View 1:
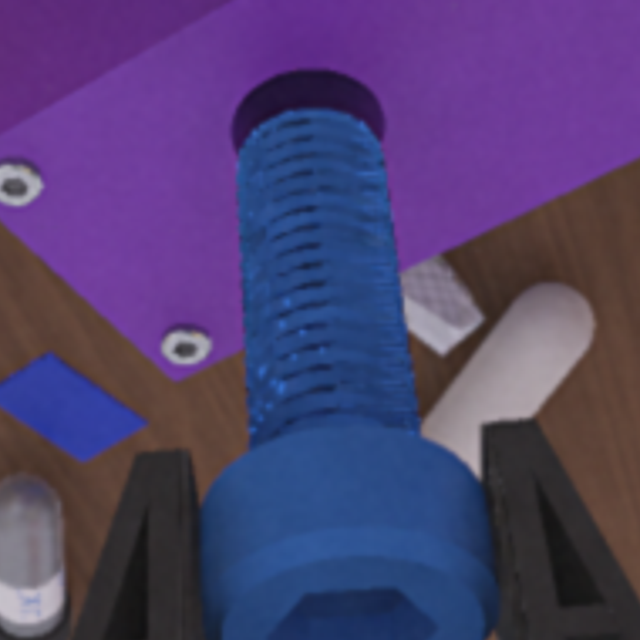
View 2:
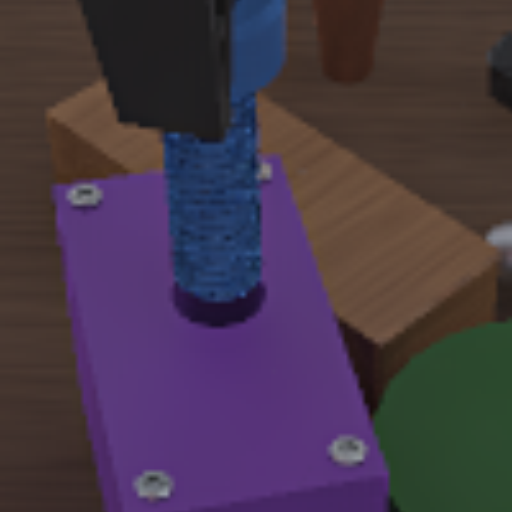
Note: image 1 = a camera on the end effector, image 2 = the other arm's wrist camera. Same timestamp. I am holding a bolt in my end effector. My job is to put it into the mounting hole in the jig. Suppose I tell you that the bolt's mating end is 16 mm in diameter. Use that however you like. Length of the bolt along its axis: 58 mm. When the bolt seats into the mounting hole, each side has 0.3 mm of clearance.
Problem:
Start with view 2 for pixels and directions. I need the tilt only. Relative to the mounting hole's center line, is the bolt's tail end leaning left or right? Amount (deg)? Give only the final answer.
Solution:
0°

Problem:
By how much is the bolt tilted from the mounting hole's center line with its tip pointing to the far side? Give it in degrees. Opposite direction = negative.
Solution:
0
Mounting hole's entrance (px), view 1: (308, 130)
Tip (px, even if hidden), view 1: (310, 163)
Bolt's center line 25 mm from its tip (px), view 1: (325, 336)
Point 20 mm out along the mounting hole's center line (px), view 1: (320, 260)
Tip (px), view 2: (218, 271)
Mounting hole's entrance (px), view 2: (218, 293)
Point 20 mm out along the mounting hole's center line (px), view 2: (213, 208)
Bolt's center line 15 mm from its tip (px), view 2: (214, 206)
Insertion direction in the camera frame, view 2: [-0.06, 0.65, 0.75]
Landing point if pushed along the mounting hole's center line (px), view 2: (219, 293)
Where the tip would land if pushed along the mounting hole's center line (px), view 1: (307, 129)
